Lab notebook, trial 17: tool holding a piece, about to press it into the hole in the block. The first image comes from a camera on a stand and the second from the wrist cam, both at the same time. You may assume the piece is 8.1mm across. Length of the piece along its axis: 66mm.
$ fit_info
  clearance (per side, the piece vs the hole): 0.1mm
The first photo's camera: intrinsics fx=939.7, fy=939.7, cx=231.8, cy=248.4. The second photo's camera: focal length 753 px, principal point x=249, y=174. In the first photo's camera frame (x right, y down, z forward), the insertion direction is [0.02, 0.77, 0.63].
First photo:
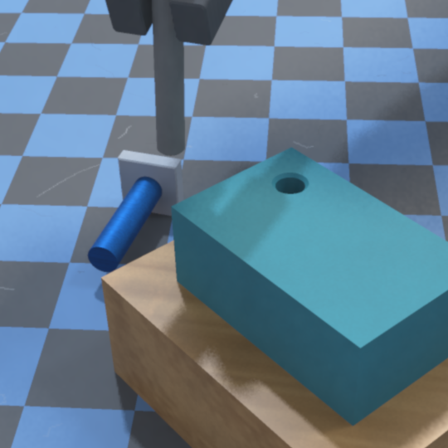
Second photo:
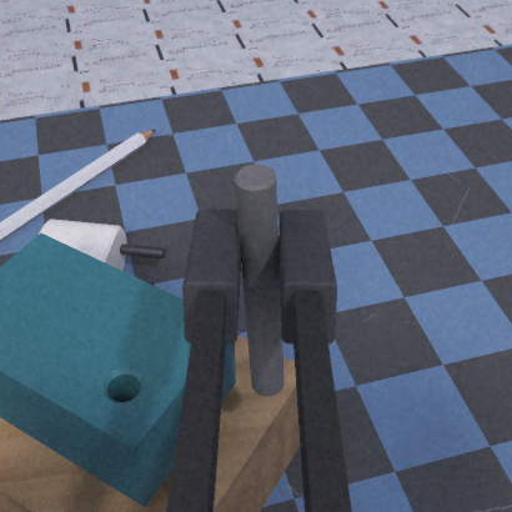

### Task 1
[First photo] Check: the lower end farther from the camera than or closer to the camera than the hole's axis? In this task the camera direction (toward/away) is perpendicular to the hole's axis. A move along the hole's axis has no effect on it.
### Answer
farther

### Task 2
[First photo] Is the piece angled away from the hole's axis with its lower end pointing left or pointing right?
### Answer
left

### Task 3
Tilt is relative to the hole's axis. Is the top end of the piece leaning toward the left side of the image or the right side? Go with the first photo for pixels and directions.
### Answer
Right side

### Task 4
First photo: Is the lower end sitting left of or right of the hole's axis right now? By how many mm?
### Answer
left, 33.3 mm

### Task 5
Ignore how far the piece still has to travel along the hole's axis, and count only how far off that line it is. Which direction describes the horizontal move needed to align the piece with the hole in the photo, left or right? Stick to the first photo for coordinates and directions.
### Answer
Right
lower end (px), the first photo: x=170, y=148
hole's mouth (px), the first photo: x=290, y=183
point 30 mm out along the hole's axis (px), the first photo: x=292, y=87
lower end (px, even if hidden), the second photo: x=267, y=384
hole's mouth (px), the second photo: x=123, y=385
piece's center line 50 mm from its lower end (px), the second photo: x=258, y=235
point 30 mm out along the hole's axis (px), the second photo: x=108, y=305
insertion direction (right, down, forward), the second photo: [0.01, 0.78, 0.62]
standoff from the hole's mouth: 3.0 mm
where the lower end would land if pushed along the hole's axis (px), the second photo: x=267, y=391
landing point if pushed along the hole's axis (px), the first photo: x=171, y=157

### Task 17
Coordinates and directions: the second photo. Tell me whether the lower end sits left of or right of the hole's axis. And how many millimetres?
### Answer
right, 35.6 mm

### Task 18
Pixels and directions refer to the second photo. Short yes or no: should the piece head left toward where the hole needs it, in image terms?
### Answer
Yes

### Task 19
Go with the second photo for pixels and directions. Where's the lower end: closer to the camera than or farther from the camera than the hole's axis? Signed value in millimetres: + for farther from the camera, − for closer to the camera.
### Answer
-6.4

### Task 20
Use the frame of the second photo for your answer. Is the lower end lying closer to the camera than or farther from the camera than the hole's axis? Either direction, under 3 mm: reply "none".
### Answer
closer
